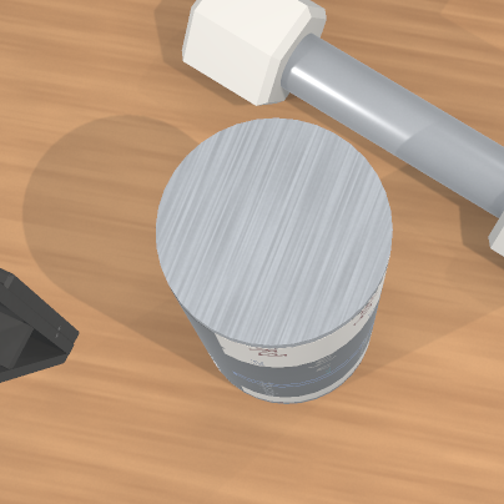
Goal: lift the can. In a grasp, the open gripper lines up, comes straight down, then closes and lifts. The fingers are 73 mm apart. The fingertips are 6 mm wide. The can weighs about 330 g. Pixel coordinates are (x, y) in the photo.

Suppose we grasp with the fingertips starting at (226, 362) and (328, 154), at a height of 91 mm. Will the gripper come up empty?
No
